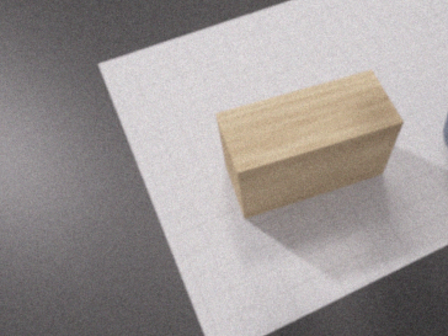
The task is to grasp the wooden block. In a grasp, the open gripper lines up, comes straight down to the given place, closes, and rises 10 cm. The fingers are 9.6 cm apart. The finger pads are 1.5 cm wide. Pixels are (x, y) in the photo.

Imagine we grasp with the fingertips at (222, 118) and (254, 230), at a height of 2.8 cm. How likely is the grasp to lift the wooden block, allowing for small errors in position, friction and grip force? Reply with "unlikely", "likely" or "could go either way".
likely
